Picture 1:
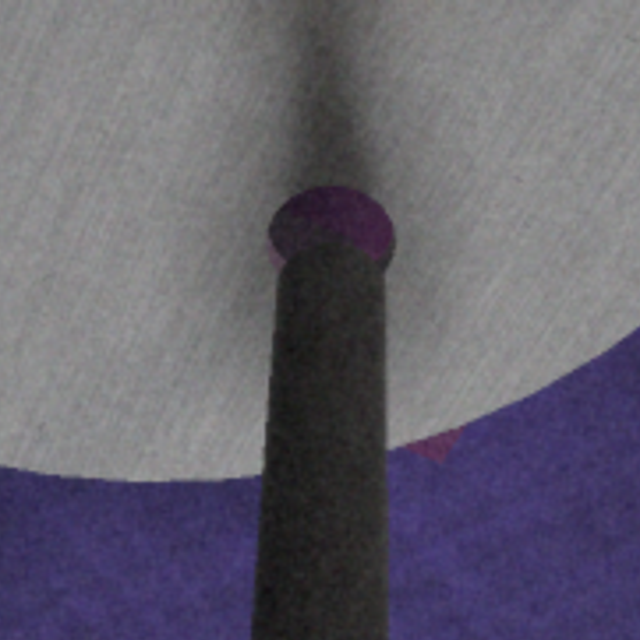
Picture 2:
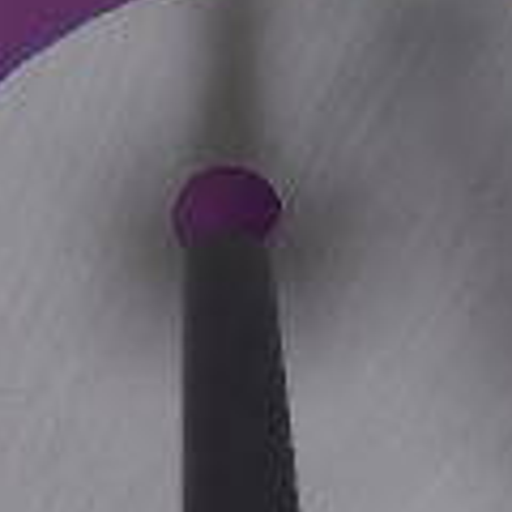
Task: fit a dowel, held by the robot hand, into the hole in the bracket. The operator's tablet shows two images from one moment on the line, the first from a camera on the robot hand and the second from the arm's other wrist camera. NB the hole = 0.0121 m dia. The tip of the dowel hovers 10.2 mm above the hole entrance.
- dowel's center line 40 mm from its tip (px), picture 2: [240, 493]
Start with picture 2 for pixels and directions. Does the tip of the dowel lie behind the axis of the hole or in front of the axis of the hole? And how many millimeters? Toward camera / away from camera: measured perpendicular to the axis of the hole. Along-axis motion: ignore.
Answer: behind, 0.8 mm
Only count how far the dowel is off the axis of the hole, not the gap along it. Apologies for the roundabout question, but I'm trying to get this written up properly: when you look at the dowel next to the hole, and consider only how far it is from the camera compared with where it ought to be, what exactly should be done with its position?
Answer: Move it closer to the camera
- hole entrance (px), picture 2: [227, 218]
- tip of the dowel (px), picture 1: [331, 287]
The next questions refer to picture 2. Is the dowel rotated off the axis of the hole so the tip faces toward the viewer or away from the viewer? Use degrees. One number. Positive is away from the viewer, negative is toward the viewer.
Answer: 4
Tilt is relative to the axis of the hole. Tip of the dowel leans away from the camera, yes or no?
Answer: Yes
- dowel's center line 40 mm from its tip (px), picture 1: [320, 600]
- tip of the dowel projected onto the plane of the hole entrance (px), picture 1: [331, 234]
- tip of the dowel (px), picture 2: [228, 274]
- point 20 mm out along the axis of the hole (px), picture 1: [331, 353]
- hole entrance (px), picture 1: [330, 242]
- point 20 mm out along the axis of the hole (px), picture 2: [228, 318]
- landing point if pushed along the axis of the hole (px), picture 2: [227, 226]
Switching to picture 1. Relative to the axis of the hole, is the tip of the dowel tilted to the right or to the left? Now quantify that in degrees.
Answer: right, 1°
